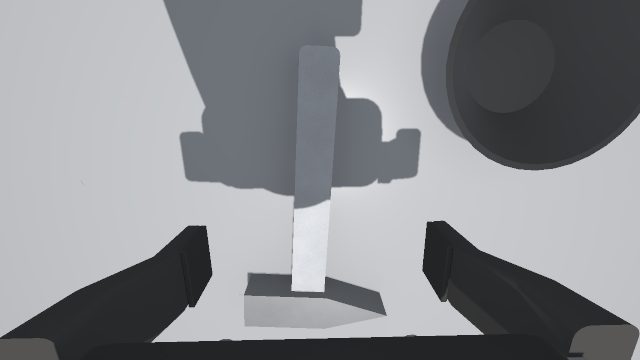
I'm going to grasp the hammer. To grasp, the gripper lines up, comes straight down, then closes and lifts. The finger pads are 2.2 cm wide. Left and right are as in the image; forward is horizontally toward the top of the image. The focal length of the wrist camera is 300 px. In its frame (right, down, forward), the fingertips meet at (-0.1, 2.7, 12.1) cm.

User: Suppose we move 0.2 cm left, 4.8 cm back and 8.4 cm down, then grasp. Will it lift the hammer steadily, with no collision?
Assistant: Yes
